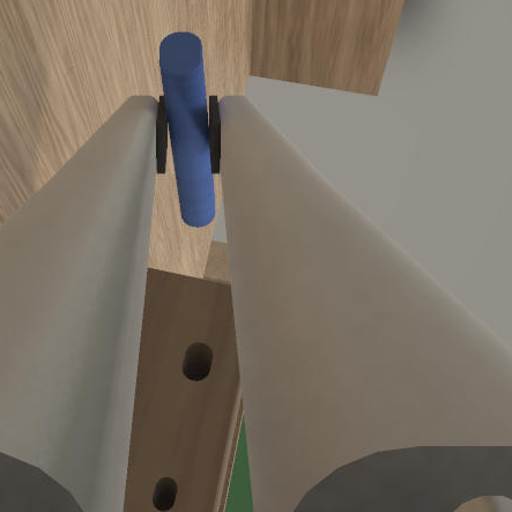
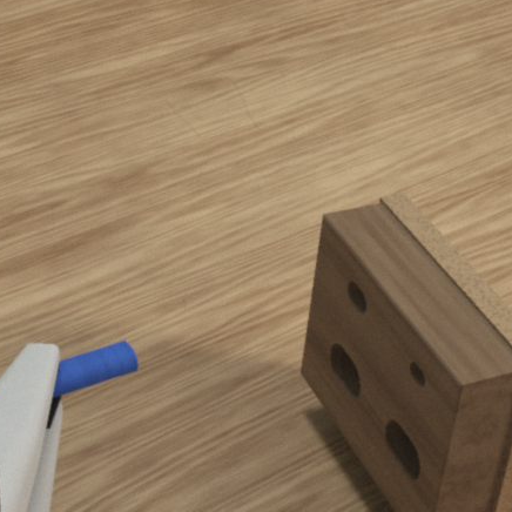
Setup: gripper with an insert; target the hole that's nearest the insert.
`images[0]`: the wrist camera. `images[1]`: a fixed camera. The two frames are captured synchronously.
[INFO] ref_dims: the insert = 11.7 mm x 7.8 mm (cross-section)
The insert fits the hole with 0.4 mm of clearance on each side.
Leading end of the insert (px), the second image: x=131, y=355
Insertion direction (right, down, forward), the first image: [0.00, 0.71, 0.71]

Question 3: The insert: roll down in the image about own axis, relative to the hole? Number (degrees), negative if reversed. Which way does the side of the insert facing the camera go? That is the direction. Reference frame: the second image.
-14

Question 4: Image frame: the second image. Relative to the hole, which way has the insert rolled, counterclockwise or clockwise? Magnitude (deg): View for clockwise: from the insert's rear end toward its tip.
14° counterclockwise
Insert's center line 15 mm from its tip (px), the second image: x=86, y=369
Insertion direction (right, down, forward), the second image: [0.92, -0.14, 0.36]

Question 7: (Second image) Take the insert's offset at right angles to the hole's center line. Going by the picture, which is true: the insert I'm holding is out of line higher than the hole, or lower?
lower

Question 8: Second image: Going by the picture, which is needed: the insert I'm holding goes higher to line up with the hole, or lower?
higher
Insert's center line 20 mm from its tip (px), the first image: x=191, y=151
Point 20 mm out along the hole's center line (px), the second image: x=303, y=309

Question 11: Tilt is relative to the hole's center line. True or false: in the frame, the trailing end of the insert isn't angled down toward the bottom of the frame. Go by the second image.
False

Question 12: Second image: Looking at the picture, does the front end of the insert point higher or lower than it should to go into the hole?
higher
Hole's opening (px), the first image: x=197, y=361
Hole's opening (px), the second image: x=357, y=297
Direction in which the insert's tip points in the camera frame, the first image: [0.07, 0.68, 0.73]
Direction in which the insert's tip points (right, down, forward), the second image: [0.91, -0.22, 0.37]
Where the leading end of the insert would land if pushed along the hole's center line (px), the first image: x=195, y=370
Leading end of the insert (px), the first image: x=198, y=206
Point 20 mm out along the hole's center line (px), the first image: x=198, y=328
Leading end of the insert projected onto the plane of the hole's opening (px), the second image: x=361, y=303

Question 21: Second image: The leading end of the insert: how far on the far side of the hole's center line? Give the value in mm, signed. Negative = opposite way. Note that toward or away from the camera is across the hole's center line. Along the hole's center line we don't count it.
-2.3
